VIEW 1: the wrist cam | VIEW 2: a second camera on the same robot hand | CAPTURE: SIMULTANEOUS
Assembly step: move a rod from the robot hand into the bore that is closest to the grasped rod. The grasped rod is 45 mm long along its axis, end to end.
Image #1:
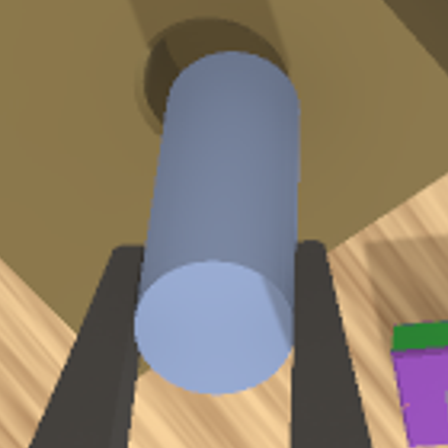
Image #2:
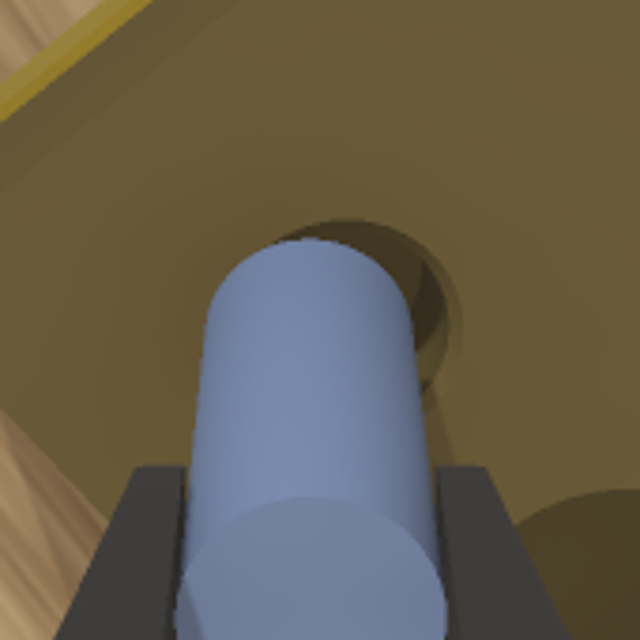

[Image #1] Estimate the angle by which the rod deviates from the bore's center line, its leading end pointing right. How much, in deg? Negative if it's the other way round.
-6
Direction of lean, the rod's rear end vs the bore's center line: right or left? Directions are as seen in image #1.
right
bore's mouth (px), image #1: [212, 89]
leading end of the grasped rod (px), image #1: [233, 111]
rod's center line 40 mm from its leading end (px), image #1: [217, 300]
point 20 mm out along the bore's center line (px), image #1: [184, 172]
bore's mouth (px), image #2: [342, 336]
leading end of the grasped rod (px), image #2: [308, 337]
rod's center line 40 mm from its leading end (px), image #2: [310, 580]
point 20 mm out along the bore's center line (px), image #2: [375, 442]
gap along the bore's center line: 3.0 mm
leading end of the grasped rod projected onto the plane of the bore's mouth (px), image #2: [304, 323]
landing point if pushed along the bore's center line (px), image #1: [236, 99]
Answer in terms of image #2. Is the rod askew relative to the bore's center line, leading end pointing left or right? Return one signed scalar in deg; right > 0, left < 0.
+5
